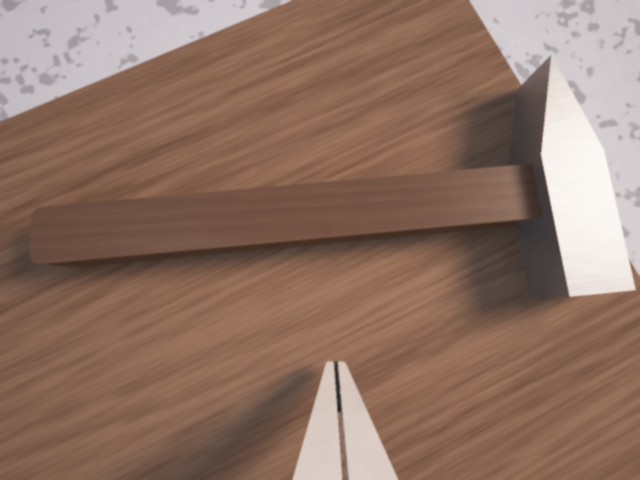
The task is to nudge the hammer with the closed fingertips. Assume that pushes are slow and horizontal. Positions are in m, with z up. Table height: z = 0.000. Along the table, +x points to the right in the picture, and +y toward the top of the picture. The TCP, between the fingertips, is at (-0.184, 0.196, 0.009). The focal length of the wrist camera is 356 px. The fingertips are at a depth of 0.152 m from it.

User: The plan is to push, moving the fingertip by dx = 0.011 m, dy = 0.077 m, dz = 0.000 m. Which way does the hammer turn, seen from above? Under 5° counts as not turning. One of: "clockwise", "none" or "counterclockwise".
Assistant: clockwise

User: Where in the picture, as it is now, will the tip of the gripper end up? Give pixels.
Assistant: (357, 191)

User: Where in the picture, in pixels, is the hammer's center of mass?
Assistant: (526, 201)

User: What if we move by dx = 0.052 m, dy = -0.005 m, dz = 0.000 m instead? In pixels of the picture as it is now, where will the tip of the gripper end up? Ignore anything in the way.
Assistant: (457, 375)

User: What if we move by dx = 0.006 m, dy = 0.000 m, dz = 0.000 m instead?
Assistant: (349, 364)

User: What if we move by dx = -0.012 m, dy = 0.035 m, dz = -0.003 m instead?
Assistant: (308, 281)
